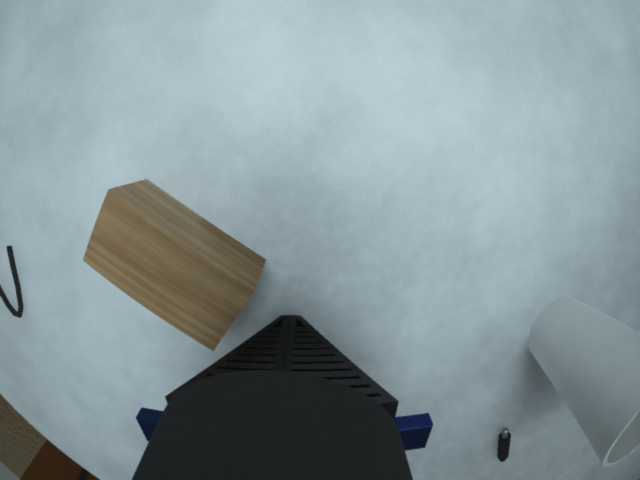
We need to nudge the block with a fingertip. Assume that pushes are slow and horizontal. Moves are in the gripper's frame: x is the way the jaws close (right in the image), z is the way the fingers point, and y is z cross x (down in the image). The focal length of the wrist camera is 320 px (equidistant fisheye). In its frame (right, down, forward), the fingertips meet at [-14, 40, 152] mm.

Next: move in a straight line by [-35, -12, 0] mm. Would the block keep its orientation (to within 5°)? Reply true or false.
false
